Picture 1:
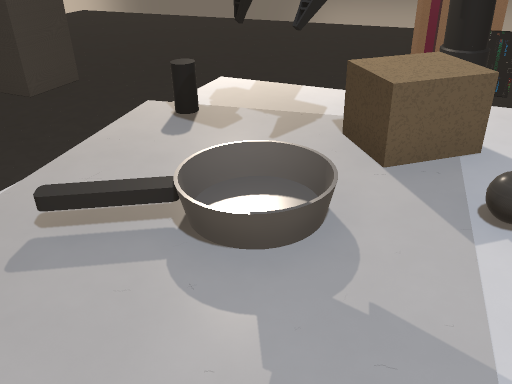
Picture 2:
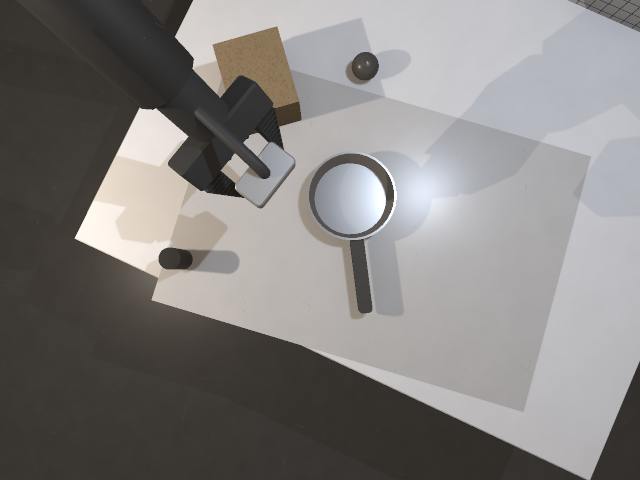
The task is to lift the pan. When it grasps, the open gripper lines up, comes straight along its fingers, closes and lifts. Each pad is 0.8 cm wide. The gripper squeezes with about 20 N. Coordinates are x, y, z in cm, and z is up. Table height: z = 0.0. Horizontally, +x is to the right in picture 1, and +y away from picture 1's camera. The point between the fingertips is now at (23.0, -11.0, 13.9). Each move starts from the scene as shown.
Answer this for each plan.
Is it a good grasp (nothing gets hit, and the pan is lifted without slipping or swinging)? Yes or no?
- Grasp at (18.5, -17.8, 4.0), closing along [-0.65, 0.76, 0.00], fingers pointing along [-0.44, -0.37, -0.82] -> No
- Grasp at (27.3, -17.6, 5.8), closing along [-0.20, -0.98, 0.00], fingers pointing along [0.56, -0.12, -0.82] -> No
